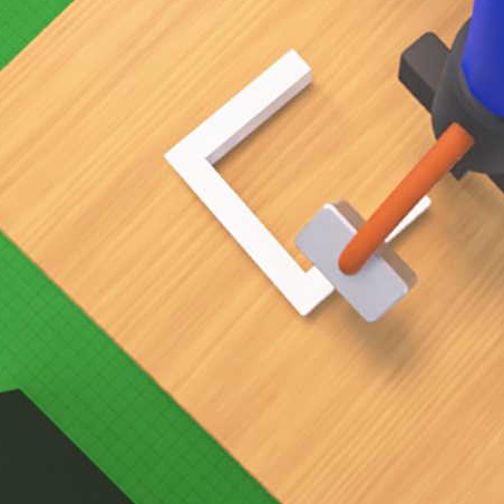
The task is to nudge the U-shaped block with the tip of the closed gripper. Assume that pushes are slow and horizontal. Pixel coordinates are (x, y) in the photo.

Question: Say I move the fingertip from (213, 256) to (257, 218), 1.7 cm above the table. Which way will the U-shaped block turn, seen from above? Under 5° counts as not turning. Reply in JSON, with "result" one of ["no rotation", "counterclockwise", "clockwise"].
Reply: {"result": "no rotation"}
